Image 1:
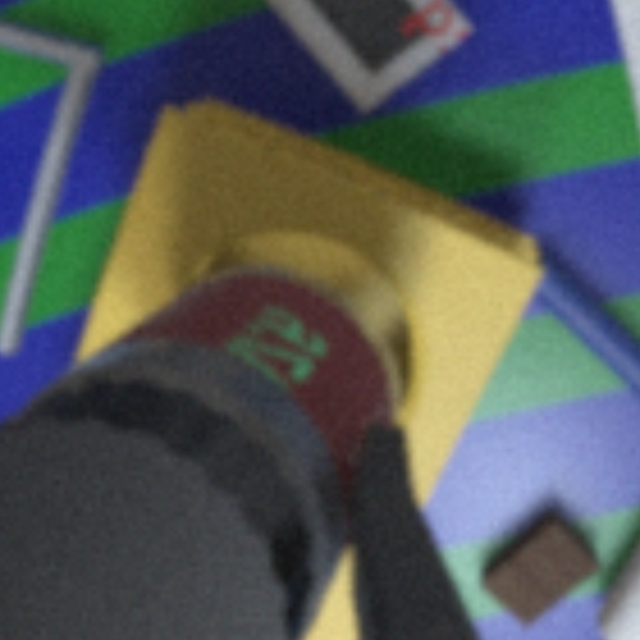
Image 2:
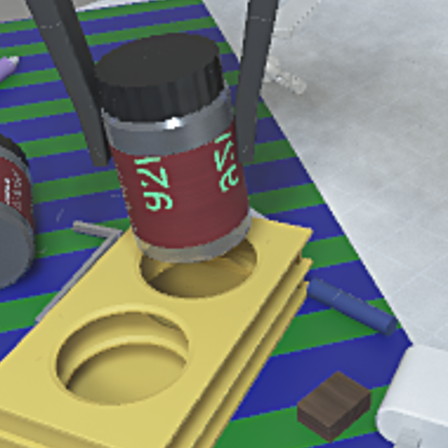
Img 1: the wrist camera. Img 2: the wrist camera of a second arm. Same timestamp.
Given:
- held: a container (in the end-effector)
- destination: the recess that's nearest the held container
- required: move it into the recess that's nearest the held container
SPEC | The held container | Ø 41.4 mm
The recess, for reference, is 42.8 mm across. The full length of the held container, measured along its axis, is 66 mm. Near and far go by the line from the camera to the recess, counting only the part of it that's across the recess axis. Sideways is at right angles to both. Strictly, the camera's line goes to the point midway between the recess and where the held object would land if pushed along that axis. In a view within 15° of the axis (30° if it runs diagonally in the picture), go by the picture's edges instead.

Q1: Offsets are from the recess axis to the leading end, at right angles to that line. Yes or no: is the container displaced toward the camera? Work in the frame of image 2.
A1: Yes

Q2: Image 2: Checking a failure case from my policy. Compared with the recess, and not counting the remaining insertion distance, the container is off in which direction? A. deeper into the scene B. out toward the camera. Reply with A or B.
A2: B

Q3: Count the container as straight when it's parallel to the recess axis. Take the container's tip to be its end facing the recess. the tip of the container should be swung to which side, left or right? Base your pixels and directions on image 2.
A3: left
